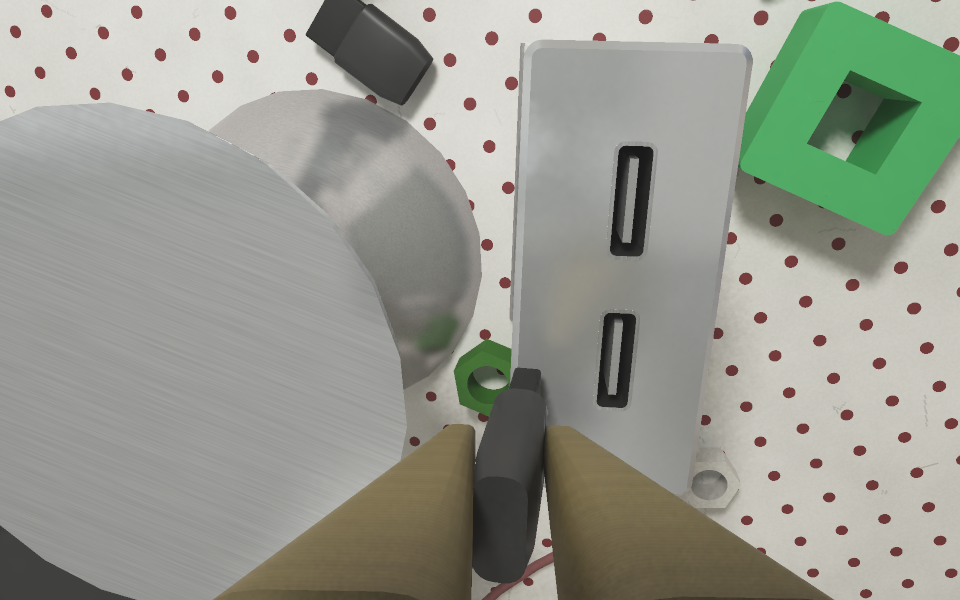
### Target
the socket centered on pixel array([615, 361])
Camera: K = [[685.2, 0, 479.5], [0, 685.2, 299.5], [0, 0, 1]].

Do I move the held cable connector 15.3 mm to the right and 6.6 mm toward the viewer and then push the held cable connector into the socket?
No. Swing the held cable connector's rear end 5° to the right, pivoting on its tip. Then make that move, and guide it straight in.
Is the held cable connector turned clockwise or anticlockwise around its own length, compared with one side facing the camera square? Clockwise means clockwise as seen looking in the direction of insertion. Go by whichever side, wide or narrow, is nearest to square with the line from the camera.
Anticlockwise
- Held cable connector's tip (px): x=526, y=412
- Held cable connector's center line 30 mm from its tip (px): x=500, y=524
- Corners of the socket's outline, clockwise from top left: x=604, y=312, x=636, y=313, x=627, y=408, x=596, y=406
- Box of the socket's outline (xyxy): [596, 312, 636, 408]
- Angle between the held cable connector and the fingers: 9°
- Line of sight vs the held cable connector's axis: 28°
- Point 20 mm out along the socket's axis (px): x=632, y=421
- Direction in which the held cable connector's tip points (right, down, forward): [0.17, -0.31, 0.94]
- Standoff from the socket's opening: 2.2 mm
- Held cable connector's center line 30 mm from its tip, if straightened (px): x=522, y=528
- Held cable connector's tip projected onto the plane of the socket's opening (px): x=526, y=406
